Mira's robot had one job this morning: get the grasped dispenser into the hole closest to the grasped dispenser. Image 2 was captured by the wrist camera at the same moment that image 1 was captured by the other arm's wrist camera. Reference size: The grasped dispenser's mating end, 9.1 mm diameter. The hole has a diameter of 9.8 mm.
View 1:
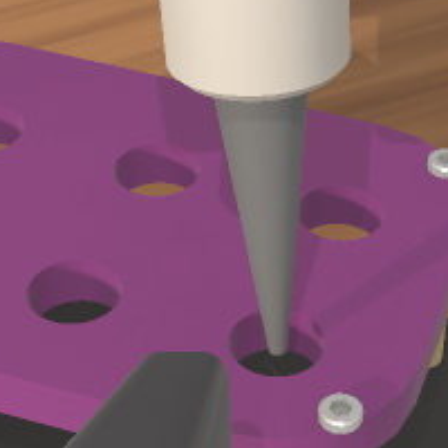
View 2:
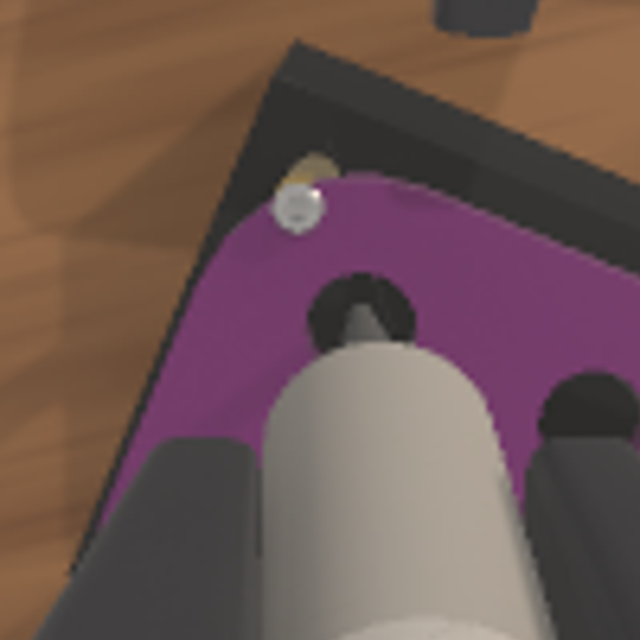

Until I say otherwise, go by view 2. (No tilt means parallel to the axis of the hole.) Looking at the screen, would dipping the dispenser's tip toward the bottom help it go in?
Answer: Yes
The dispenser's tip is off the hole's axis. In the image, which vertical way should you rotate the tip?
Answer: Down
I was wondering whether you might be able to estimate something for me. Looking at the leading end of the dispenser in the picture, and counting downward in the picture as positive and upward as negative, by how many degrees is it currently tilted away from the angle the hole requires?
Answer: -9°
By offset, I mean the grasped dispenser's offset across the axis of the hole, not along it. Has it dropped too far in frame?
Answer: No
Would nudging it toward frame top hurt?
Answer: Yes
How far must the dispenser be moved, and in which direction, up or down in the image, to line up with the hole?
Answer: 1.5 mm down
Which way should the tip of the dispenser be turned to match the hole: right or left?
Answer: Right
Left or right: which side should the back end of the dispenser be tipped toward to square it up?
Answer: Left
